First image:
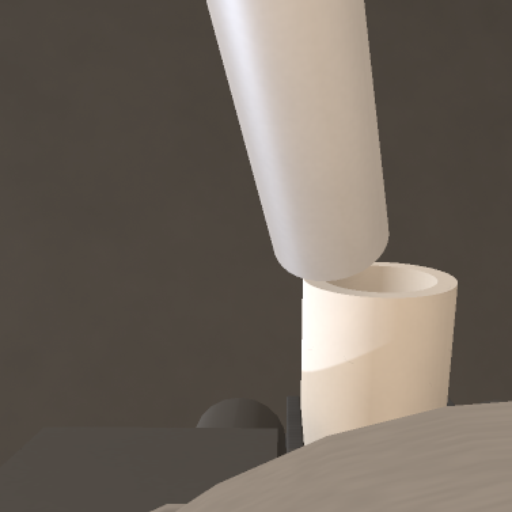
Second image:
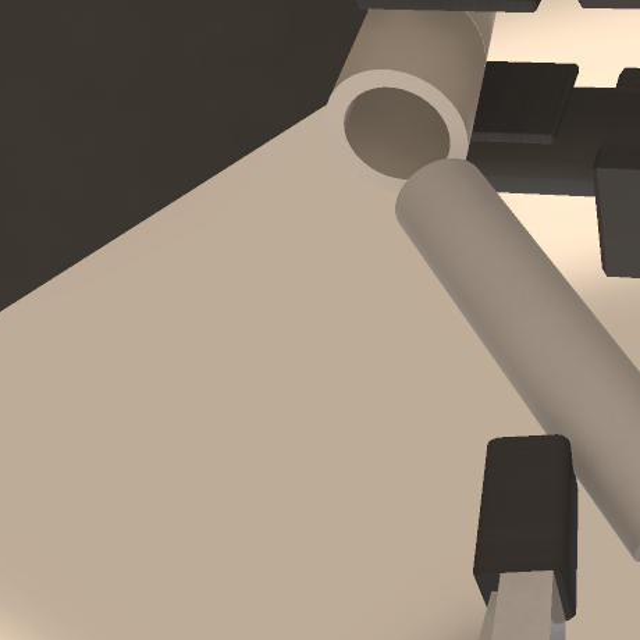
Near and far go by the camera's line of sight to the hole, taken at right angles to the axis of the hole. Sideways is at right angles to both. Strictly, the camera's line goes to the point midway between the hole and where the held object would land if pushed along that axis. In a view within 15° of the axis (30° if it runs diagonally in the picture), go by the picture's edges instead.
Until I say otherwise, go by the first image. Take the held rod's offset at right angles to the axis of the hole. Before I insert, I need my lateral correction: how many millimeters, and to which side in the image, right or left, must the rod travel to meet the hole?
6.2 mm, right
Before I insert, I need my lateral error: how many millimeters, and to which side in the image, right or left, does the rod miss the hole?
6.2 mm, left
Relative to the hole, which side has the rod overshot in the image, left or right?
Left
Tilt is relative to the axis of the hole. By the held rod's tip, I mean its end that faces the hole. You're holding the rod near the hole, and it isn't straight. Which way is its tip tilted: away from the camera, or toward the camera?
away
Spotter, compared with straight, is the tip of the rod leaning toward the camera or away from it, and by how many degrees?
Away from the camera, 33.9°
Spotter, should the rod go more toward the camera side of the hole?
No
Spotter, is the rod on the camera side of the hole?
Yes
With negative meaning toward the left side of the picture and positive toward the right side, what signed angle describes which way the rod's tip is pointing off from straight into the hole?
+8.1°
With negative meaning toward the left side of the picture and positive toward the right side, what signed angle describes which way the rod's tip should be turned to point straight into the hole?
-8.1°
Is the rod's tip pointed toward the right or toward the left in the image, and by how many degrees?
Toward the right, 8.1°
